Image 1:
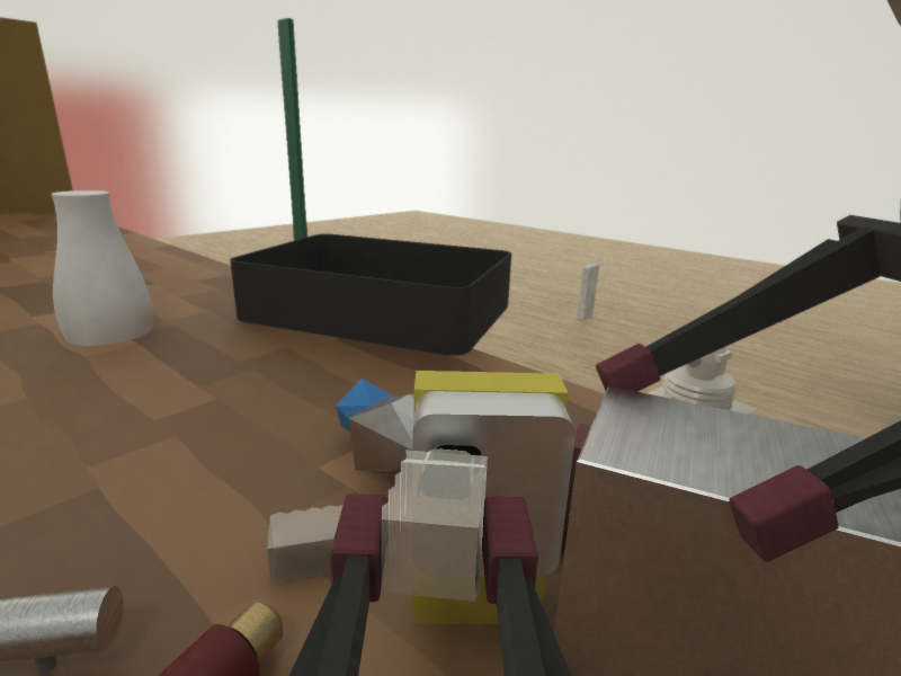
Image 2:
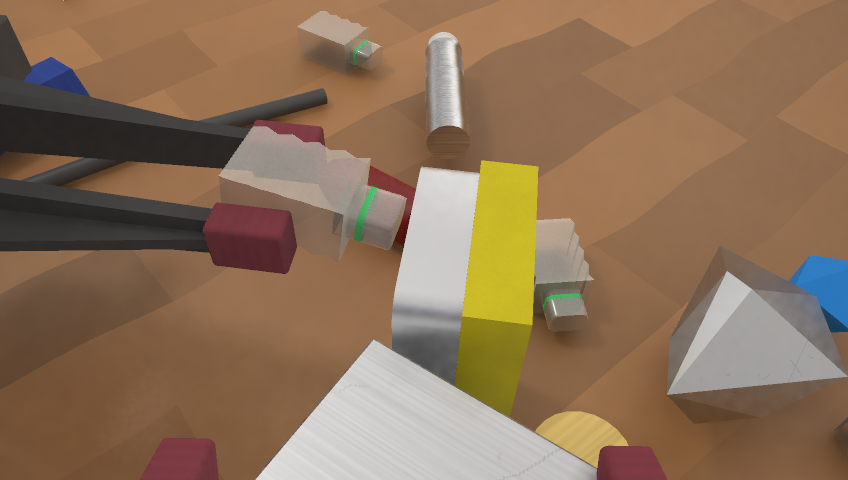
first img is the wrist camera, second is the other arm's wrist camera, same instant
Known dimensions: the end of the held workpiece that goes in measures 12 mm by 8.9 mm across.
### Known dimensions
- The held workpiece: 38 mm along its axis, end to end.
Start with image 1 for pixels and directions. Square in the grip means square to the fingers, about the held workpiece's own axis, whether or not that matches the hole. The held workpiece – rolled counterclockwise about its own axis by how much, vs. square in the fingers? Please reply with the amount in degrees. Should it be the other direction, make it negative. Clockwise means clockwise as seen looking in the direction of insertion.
0
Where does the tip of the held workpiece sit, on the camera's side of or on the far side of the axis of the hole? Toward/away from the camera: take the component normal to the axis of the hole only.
Camera's side
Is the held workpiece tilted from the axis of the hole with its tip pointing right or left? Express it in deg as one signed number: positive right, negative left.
6
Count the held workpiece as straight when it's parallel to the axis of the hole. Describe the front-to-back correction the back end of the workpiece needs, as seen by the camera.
Leaning away from the camera
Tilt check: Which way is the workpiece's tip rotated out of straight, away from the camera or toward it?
The tip is rotated 8° away from the camera.
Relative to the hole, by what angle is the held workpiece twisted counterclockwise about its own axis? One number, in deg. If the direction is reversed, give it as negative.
0
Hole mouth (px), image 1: (457, 461)
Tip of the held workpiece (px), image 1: (449, 465)
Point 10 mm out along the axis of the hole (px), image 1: (457, 485)
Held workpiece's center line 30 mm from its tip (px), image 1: (433, 536)
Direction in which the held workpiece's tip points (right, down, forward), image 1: [0.11, -0.21, 0.97]
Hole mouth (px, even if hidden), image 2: (414, 236)
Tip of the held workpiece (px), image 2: (398, 223)
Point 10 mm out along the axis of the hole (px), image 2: (370, 230)
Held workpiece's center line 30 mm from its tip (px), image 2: (269, 184)
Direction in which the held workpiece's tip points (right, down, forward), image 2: [0.95, 0.29, -0.05]
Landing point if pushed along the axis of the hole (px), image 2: (416, 225)
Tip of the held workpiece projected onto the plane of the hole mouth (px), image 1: (449, 456)
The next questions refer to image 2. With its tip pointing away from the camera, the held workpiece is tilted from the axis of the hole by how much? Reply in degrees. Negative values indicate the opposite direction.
1
